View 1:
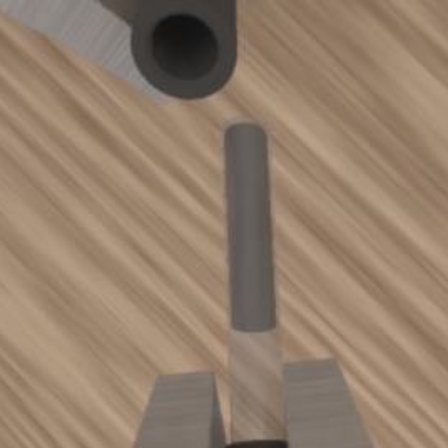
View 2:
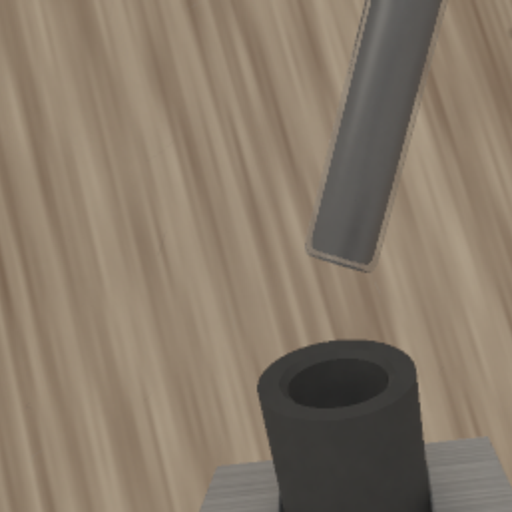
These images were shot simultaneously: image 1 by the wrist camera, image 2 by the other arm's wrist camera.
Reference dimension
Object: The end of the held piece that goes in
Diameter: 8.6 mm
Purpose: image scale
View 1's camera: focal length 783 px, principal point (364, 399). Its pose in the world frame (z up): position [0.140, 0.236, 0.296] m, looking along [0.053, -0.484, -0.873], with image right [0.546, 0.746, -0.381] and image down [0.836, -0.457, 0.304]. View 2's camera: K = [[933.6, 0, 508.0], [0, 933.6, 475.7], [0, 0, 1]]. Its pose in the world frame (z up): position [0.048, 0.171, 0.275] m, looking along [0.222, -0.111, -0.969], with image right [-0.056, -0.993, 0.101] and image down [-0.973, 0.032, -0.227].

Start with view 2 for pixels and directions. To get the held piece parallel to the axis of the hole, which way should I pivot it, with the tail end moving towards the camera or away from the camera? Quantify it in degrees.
Towards, 20°
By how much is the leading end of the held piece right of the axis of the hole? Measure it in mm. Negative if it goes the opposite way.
2.1
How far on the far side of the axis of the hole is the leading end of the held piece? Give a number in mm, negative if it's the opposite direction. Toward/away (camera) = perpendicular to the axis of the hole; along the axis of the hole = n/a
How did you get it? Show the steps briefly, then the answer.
View 2: leading end at (338, 263), hole at (337, 377)
View 1: leading end at (245, 128), hole at (184, 50)
Let g be the gap along the axis, d the offset away from view 2's camera, and s the offset to the right in view 2
s ≈ 2.1 mm
In view 2 it looks 13.0 mm out along the axis: 0.87 g + 0.5 d - 0.01 s = 13.0
In view 1 it looks 10.9 mm across the axis (right is positive): 0.88 d - 0.47 s = 10.9
Solving: g = 7.2 mm, d = 13.5 mm
Answer: 13.5
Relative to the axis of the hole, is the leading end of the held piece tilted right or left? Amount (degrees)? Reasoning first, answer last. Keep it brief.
Leading end at (338, 263)
20 mm back along its center line: (384, 88)
If it were straight, that would be at (311, 82)
The difference has a component of 73.6 px right
At about 9.34 px/mm, that's 73.6 / 9.34 = 7.9 mm
Its tail end leans asin(7.9 / 20) = 23° that way, so its leading end points left
Answer: Left, 23°
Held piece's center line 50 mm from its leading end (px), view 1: (258, 417)
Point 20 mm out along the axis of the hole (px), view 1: (180, 110)
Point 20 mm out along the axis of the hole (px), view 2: (308, 197)
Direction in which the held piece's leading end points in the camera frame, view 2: [-0.29, 0.93, 0.21]
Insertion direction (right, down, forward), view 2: [0.03, 0.80, 0.60]
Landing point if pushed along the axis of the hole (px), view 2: (347, 319)
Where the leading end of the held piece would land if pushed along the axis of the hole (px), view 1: (244, 107)
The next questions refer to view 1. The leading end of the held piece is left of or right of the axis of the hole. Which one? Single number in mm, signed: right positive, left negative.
10.2
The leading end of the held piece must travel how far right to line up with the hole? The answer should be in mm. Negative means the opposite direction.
-10.2
